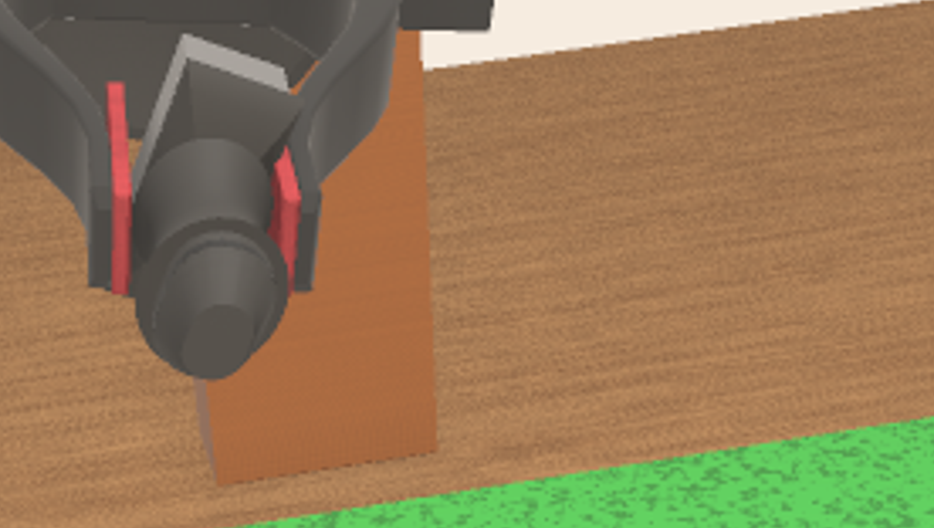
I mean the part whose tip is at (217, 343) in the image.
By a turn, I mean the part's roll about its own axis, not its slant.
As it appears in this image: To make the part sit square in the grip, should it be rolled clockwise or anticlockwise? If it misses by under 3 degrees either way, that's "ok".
Anticlockwise
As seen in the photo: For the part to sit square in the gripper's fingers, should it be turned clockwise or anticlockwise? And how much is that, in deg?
Anticlockwise, 17 degrees
